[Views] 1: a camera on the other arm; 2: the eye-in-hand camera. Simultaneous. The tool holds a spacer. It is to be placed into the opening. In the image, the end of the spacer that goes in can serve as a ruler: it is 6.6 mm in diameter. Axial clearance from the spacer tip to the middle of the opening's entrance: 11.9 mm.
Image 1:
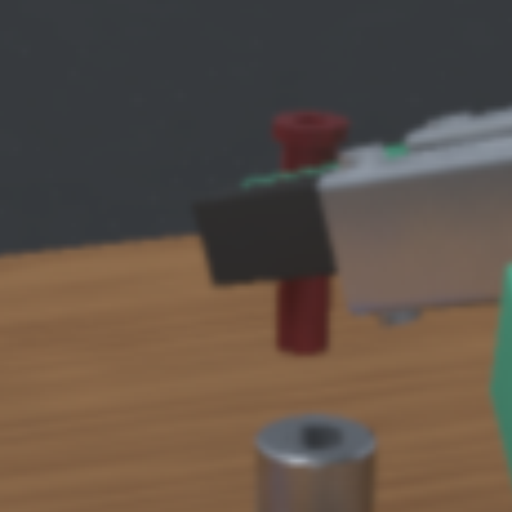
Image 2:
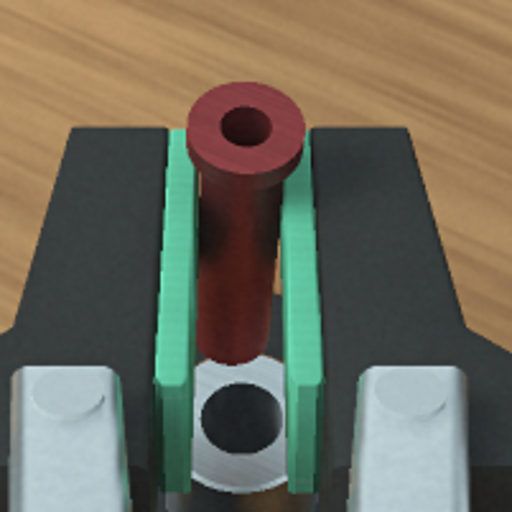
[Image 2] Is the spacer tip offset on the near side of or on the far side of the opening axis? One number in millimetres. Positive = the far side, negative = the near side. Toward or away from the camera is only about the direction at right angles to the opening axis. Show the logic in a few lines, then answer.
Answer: Image 2: tip at [231, 333], opening at [241, 418]
Image 1: tip at [302, 346], opening at [315, 436]
Let g be the gap along the axis, d the offset away from image 2's camera, and s the offset to the right in image 2
s ≈ -0.9 mm
In image 2 it looks 7.3 mm out along the axis: 0.5 g + 0.86 d = 7.3
In image 1 it looks 11.0 mm out along the axis: 0.92 g + 0.25 d + 0.32 s = 11.0
Solving: g = 11.8 mm, d = 1.6 mm
=> 1.6

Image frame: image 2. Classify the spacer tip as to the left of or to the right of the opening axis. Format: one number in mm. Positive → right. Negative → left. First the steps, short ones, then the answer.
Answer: Tip at [231, 333], opening at [241, 418]
Gap along the axis ≈ 11.9 mm
Pushed straight in, it lands at [231, 403]
Its miss has a component of 10.0 px left
Scale that way ≈ 10.79 px/mm
Offset = 10.0 / 10.79 = 0.9 mm
=> -0.9

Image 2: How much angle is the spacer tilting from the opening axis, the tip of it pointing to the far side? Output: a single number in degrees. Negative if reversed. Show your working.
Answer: Tip at [231, 333]
20 mm back along its center line: [241, 193]
If it were straight, that would be at [230, 192]
The difference has a component of 0.8 px to the near side
At about 10.19 px/mm, that's 0.8 / 10.19 = 0.1 mm
Its tail end leans asin(0.1 / 20) = 0° that way
=> 0
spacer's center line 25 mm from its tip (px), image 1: [309, 146]
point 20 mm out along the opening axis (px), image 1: [317, 284]
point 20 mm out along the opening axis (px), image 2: [242, 295]
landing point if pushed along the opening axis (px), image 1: [301, 435]

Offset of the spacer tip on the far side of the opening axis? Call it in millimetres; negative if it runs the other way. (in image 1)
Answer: 0.2

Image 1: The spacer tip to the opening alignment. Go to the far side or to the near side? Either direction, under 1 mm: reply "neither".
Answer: neither
